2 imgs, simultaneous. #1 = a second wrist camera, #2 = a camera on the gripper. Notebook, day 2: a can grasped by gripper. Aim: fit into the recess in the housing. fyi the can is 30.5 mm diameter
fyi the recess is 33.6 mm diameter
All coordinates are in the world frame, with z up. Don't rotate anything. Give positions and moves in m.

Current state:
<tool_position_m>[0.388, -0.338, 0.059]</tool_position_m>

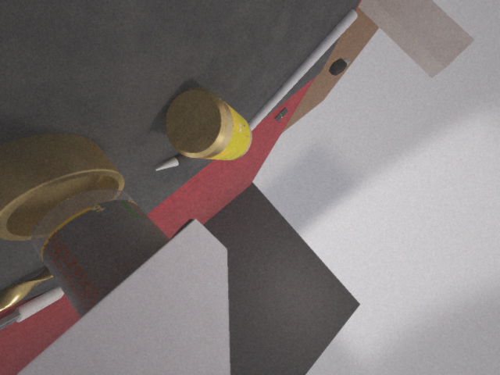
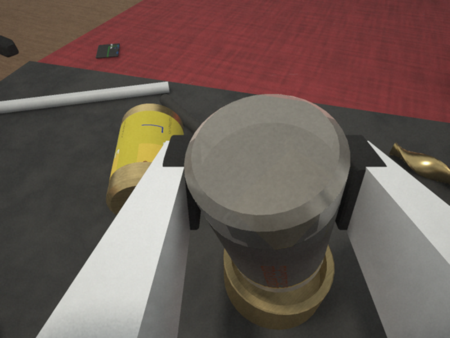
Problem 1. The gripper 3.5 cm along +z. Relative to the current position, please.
[0.000, 0.000, 0.035]
